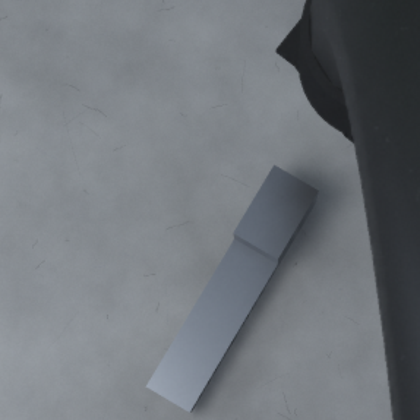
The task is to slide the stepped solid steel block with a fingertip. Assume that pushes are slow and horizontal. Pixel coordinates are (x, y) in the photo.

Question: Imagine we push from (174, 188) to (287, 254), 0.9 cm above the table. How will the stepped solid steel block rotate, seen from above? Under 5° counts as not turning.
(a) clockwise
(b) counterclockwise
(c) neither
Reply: a
